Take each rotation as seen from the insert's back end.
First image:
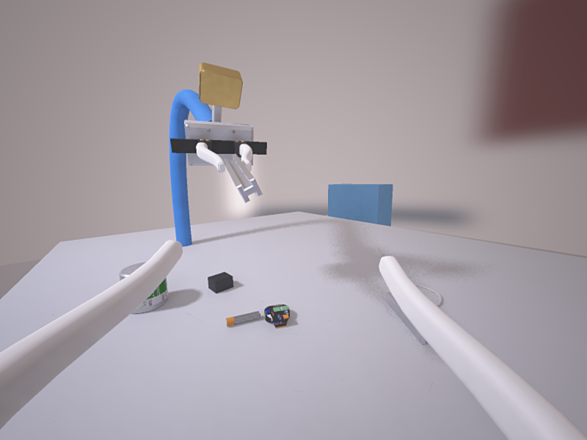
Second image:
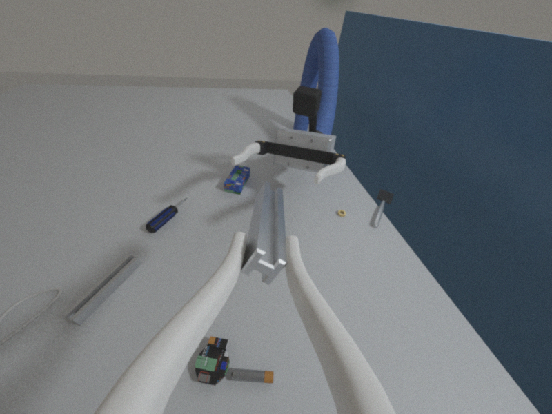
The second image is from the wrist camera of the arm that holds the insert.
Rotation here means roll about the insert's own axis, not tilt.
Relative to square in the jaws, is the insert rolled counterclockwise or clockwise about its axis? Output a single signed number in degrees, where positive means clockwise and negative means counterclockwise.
26
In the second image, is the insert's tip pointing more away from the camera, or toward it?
Away
